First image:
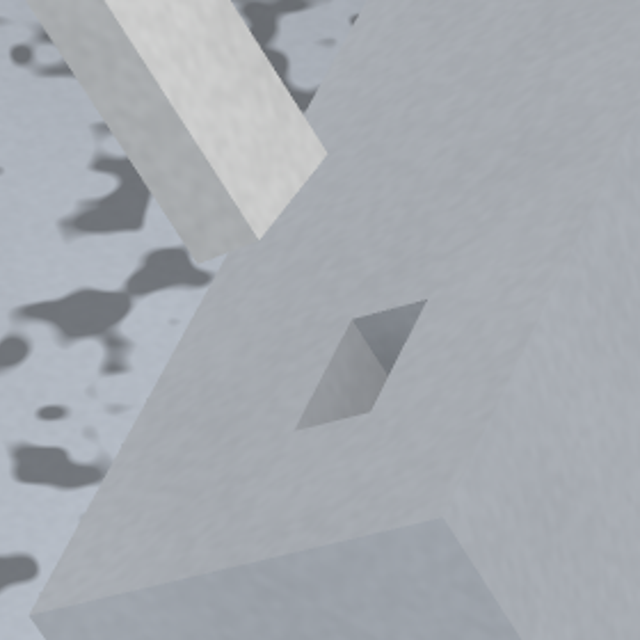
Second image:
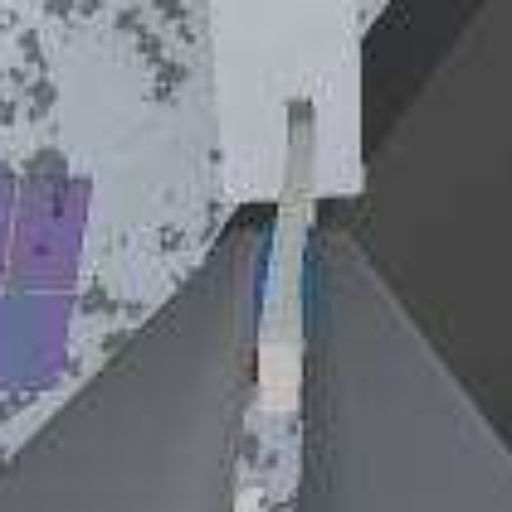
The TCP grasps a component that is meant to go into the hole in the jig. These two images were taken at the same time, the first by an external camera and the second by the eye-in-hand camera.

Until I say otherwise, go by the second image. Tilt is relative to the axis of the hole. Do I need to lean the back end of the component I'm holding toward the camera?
No.
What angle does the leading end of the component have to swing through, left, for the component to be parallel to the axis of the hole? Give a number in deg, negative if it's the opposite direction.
5
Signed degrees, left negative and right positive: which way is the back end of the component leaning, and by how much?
-5°
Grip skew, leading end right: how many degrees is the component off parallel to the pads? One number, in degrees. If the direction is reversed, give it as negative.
0
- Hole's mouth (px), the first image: (360, 365)
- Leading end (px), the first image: (263, 208)
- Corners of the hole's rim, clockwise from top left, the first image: (351, 319), (427, 299), (370, 412), (293, 431)
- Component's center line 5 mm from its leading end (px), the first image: (203, 115)
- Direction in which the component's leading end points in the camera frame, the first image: [0.51, 0.77, 0.37]
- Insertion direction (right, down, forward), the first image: [0.47, 0.71, 0.52]
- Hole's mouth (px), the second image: (300, 122)
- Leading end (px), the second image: (305, 146)
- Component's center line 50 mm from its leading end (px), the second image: (289, 282)
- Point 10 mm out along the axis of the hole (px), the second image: (304, 148)
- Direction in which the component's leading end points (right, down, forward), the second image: [-0.02, -0.31, 0.95]
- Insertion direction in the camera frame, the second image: [-0.12, -0.42, 0.90]
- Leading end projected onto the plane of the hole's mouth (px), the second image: (301, 122)
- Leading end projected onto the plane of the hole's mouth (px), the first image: (362, 364)
